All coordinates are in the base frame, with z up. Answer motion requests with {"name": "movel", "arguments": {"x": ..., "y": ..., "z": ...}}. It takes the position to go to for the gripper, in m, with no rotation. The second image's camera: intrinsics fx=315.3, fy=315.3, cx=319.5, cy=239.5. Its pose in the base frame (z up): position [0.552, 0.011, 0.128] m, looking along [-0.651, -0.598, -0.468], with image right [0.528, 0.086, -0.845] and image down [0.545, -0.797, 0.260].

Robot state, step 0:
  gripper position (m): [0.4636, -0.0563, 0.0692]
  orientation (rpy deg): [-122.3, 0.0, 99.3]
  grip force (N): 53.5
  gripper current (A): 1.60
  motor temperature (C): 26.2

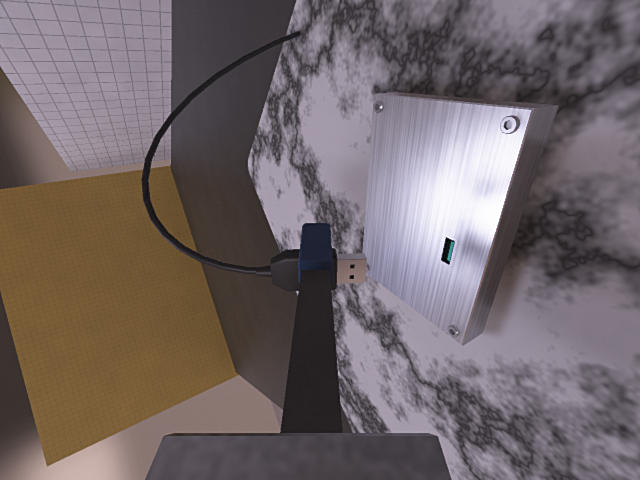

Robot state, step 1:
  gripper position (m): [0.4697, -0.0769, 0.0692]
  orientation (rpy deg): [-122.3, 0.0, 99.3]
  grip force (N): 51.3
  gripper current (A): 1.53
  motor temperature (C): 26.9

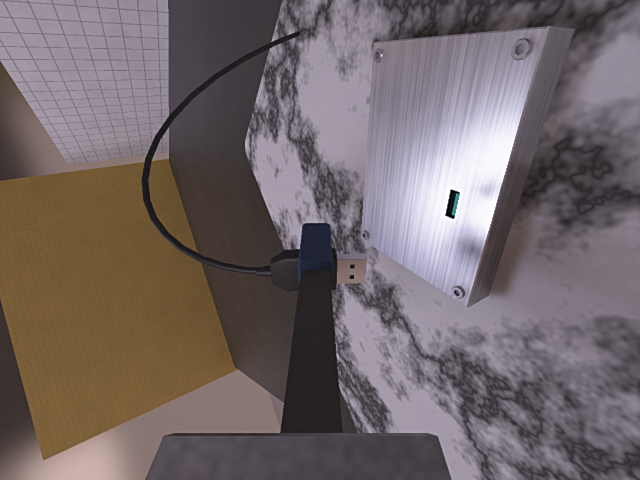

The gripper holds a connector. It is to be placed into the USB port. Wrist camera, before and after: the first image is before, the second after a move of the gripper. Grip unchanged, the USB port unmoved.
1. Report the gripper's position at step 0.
[0.4636, -0.0563, 0.0692]

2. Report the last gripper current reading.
1.53 A
